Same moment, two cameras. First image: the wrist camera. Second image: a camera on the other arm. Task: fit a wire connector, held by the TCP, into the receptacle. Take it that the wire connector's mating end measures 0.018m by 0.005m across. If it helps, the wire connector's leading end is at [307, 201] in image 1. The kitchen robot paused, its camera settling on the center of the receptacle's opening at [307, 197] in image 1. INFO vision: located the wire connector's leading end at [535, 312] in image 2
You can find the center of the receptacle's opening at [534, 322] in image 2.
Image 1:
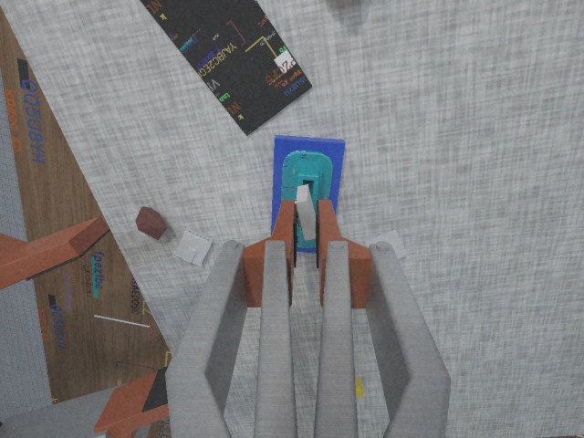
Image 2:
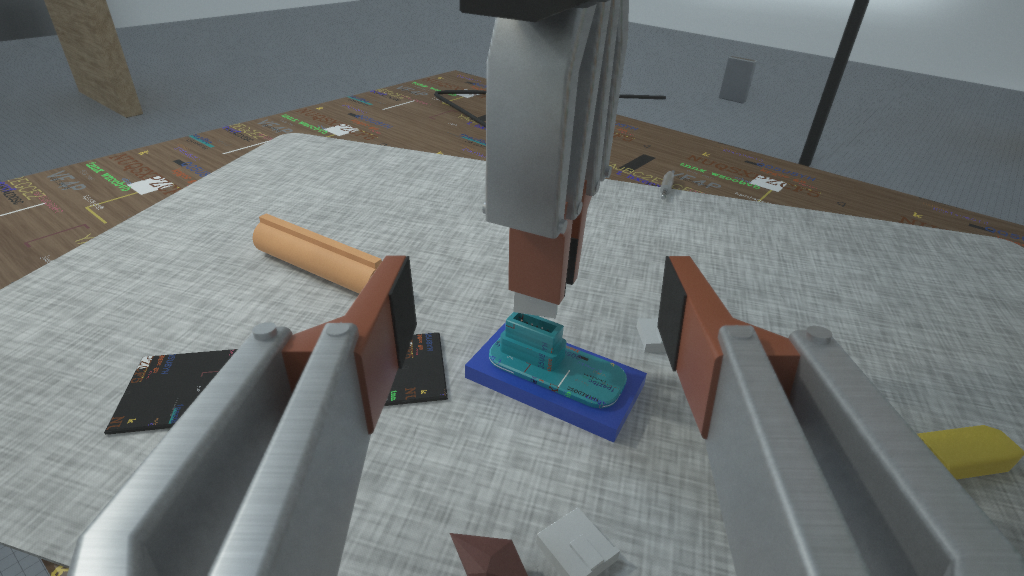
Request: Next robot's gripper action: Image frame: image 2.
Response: Turn the wire connector 18 deg clockwise, as seen from its back end. Then push it straight in.
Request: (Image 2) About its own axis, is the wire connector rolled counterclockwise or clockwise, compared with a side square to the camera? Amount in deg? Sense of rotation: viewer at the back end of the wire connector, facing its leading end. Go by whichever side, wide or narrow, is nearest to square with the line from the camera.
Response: Clockwise, 7 deg
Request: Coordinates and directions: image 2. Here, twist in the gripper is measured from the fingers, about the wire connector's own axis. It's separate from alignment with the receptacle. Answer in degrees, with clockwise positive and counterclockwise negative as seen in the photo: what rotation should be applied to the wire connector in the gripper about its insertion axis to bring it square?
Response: +13°
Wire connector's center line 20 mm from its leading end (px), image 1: [306, 221]
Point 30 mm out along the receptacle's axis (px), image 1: [306, 226]
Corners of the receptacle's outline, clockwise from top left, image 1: [303, 179], [313, 180], [310, 213], [300, 212]
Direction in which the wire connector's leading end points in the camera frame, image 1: [0.06, -0.47, 0.88]
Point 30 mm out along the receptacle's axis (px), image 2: [539, 262]
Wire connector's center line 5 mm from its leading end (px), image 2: [536, 302]
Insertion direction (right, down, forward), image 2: [-0.04, 0.82, 0.57]
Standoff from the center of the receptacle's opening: 5.5 mm
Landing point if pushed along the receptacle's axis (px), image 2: [534, 322]
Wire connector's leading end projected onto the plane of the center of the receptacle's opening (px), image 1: [307, 197]
